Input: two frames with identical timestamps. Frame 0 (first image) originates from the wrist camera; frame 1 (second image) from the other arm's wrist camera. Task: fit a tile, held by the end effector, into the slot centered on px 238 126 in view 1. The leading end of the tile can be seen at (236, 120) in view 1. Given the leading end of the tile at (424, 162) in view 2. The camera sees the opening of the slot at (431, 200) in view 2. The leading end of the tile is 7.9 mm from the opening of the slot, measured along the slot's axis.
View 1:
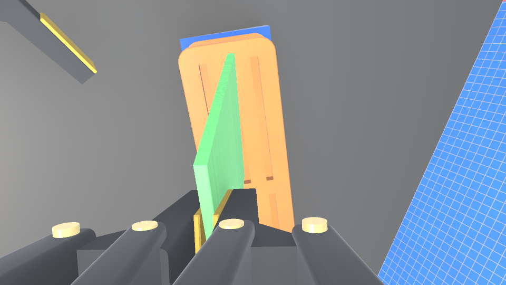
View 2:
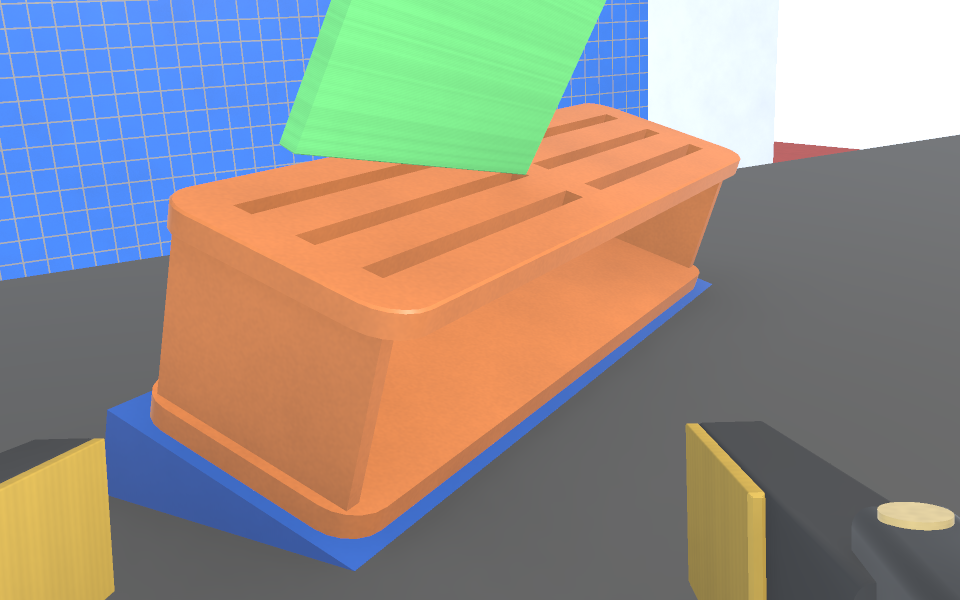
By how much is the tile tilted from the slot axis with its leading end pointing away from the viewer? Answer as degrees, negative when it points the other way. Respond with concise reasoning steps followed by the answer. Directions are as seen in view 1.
If it were straight, the tile would be seen about 17° from end-on
It's seen about 28° from end-on
Its tail end leans 28 - 17 = 11° away from the viewer, so its leading end points toward the viewer
=> -11

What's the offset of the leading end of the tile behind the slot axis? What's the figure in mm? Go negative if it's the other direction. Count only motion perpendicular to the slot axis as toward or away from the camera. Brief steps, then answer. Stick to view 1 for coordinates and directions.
View 1: leading end at (236, 120), slot at (238, 126)
View 2: leading end at (424, 162), slot at (431, 200)
Let g be the gap along the axis, d the offset away from view 1's camera, and s the offset to the right in view 1
s ≈ -0.6 mm
In view 1 it looks -2.7 mm out along the axis: 0.31 g + 0.95 d + 0.01 s = -2.7
In view 2 it looks 5.8 mm out along the axis: 0.94 g + 0.28 d + 0.18 s = 5.8
Solving: g = 7.9 mm, d = -5.4 mm
=> -5.4

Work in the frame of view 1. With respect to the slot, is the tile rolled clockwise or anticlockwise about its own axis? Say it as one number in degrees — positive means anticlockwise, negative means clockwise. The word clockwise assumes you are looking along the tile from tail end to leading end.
-4

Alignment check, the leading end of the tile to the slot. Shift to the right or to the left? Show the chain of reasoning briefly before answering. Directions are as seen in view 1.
Leading end at (236, 120), slot at (238, 126)
Gap along the axis ≈ 7.9 mm
Pushed straight in, it lands at (236, 116)
Its miss has a component of 1.2 px to the left
Scale that way ≈ 1.97 px/mm
Offset = 1.2 / 1.97 = 0.6 mm
=> Right
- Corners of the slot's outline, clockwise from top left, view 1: (224, 61), (232, 59), (251, 183), (244, 184)
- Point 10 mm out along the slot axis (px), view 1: (239, 132)
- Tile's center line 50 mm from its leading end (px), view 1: (227, 185)
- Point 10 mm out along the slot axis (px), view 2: (443, 145)
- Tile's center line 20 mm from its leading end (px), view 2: (472, 47)
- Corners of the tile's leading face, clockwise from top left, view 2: (278, 144), (513, 168), (525, 175), (294, 154)
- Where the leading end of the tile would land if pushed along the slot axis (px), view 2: (414, 206)

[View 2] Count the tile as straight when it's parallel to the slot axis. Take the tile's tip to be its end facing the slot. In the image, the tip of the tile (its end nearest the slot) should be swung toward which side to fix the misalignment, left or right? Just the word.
right

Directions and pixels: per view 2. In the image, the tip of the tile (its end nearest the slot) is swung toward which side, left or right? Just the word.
left

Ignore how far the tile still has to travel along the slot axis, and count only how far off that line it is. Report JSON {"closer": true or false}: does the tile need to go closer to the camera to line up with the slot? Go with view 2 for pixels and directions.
{"closer": false}

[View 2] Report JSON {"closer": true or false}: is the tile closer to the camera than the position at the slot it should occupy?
{"closer": true}

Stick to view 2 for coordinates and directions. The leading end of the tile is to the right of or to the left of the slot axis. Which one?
Left
